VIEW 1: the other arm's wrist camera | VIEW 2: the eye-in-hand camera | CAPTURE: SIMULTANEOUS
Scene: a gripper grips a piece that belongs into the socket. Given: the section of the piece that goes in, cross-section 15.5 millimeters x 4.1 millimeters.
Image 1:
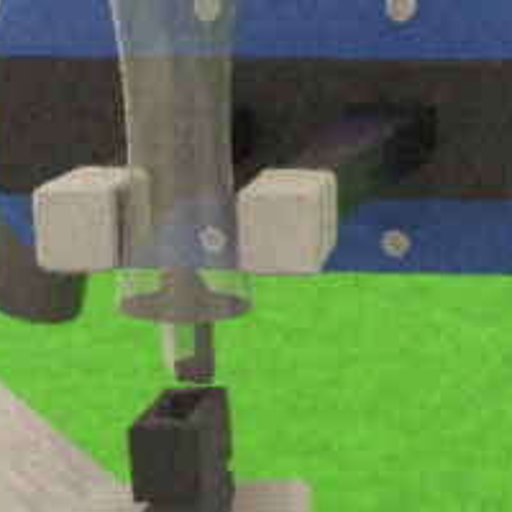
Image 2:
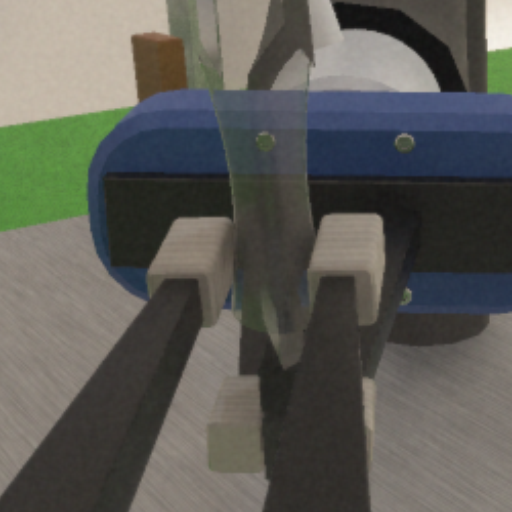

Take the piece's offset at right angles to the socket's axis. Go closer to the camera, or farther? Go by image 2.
Farther.
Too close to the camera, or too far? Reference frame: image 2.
Too close.
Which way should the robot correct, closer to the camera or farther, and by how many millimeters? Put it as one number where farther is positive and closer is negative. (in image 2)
+7.1 mm
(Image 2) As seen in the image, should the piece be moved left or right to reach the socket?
Right
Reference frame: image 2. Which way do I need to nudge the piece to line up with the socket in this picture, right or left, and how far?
Right, 0.7 mm
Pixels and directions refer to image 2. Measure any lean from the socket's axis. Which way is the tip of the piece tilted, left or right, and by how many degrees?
Right, 3 degrees
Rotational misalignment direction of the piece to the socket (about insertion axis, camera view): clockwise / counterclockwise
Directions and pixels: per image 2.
counterclockwise
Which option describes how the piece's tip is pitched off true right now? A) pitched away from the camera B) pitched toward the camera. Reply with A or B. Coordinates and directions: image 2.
B
